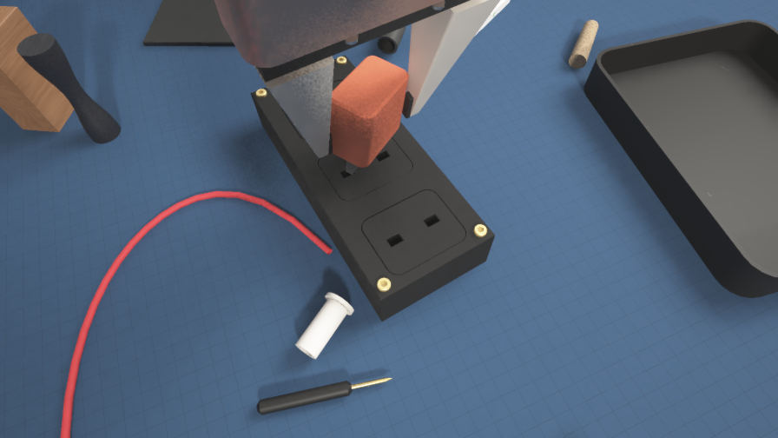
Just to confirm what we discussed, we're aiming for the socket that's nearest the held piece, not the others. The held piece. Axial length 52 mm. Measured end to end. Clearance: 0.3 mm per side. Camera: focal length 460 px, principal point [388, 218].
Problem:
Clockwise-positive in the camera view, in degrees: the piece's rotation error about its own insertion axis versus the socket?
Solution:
-30°
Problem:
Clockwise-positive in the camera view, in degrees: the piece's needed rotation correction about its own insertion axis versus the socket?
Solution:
30°
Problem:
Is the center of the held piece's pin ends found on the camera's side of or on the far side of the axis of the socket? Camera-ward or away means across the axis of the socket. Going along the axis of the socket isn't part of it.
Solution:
Far side
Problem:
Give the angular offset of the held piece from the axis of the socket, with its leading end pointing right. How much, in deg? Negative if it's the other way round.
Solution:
-8
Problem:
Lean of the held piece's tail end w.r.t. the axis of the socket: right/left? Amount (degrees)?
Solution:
Right, 8 degrees
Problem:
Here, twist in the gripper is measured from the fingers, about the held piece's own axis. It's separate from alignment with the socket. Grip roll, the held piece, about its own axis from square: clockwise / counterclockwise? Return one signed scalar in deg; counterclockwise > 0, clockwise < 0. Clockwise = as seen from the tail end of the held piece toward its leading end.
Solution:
29
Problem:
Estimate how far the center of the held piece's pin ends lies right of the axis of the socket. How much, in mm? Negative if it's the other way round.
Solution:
-1
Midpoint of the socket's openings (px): [365, 163]
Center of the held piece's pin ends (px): [362, 157]
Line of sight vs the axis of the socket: 39 degrees
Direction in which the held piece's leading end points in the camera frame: [-0.12, 0.54, 0.83]
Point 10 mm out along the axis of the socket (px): [364, 152]
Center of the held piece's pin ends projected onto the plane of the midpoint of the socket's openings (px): [363, 160]
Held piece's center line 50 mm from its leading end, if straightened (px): [355, 87]
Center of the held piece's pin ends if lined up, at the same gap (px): [364, 160]
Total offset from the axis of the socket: 3 mm
